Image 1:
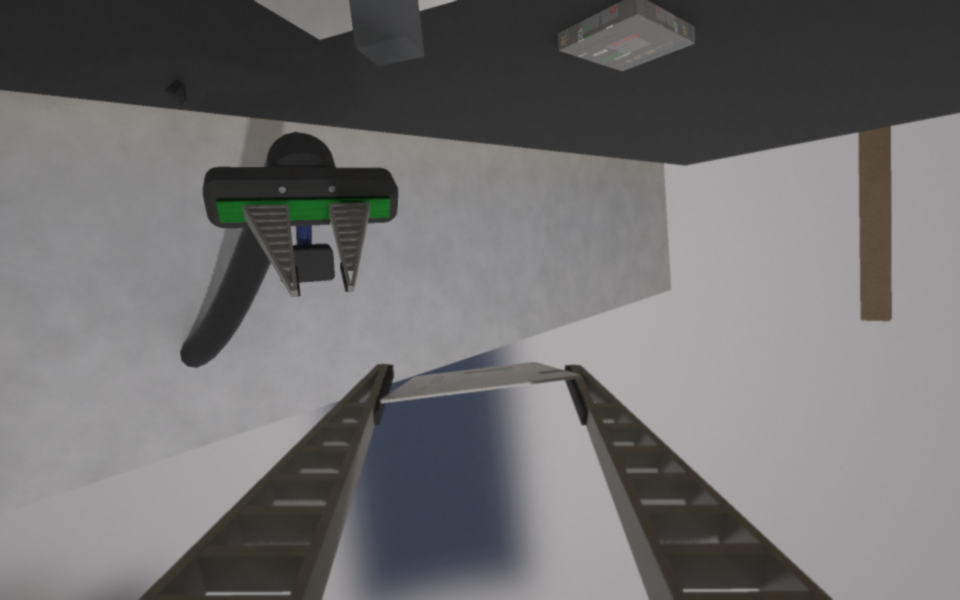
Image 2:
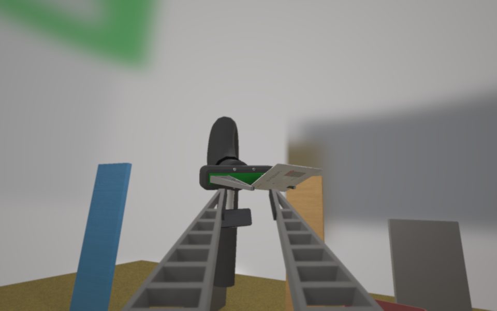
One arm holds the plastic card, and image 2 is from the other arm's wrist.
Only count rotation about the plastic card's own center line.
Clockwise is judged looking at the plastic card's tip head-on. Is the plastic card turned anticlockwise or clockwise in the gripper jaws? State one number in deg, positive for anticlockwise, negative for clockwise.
-7

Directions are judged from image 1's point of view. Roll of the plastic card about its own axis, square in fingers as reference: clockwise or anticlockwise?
anticlockwise

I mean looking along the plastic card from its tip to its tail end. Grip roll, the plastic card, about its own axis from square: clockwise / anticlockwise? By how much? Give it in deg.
7° clockwise

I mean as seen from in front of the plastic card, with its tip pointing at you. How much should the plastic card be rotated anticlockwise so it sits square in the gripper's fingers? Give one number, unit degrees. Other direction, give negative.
7

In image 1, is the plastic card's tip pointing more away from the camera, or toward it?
away
